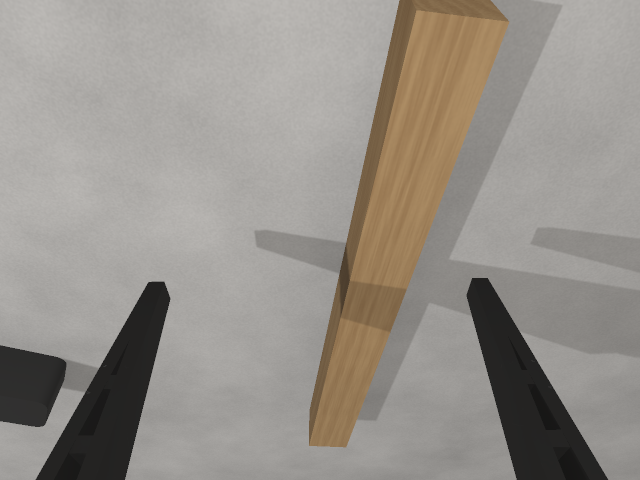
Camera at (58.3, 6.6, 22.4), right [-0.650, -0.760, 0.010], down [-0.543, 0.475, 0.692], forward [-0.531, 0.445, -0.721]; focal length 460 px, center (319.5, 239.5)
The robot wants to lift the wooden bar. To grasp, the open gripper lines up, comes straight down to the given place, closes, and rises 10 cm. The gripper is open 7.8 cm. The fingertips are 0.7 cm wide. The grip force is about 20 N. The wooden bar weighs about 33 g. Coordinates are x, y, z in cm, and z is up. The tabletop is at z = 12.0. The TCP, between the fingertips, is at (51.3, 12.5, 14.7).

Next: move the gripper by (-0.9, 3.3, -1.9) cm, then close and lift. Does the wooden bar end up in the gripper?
No

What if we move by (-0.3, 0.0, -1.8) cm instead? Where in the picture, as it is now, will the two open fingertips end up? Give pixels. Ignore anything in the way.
(191, 248) and (459, 245)

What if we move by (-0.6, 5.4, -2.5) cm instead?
(104, 308) and (323, 306)

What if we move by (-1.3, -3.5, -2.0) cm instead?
(301, 201) and (588, 198)

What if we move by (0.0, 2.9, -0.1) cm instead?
(107, 329) and (378, 326)
